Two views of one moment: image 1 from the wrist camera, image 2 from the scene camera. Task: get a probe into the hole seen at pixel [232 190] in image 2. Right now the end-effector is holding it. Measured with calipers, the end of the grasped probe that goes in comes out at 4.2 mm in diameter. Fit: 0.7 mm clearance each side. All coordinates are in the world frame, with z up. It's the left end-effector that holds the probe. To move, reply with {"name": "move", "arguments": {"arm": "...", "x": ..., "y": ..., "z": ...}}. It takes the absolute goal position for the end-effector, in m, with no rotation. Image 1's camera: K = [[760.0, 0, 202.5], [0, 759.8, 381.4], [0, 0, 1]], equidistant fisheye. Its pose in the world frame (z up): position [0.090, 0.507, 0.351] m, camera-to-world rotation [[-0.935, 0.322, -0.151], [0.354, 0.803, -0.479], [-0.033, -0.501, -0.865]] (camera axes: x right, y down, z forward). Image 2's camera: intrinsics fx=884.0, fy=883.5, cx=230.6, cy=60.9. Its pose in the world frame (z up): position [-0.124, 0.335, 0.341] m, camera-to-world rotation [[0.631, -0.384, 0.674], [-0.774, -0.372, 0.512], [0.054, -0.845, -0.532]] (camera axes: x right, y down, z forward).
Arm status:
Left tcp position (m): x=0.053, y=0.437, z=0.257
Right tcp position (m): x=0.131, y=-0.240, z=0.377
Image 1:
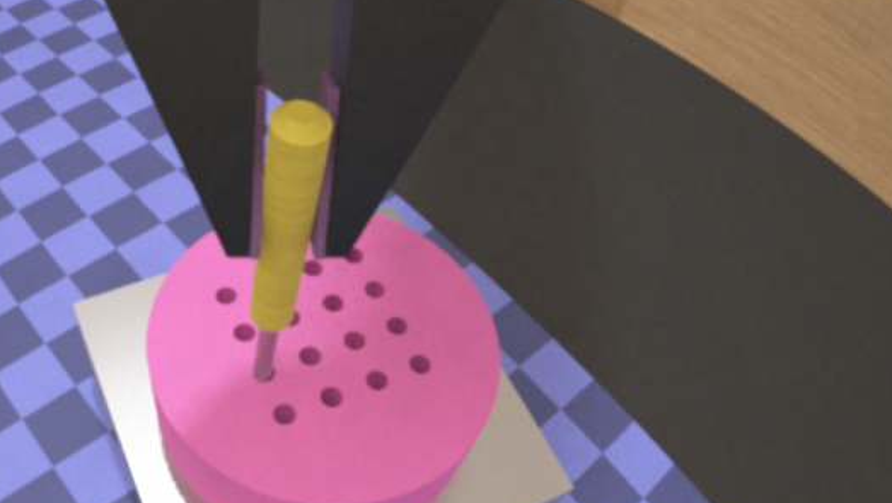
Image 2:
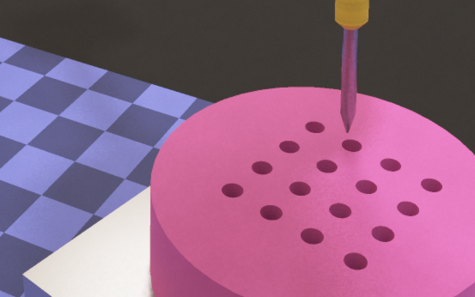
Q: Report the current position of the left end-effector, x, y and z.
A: x=0.053, y=0.437, z=0.257
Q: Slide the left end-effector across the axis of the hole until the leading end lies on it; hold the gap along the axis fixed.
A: {"name": "move", "arguments": {"arm": "left", "x": 0.014, "y": 0.446, "z": 0.257}}
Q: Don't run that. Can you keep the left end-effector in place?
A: {"name": "move", "arguments": {"arm": "left", "x": 0.053, "y": 0.437, "z": 0.257}}
